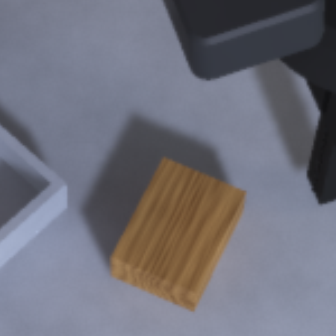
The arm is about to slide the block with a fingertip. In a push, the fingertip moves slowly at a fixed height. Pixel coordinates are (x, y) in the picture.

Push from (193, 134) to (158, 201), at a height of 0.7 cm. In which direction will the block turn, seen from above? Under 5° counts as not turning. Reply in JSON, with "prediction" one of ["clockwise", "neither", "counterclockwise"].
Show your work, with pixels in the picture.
In the picture, it goes mostly down.
The center of mass is at (178, 234).
The push's line passes left of the center of mass.
Pushing down, left of the center of mass, turns it counterclockwise.
Answer: {"prediction": "counterclockwise"}
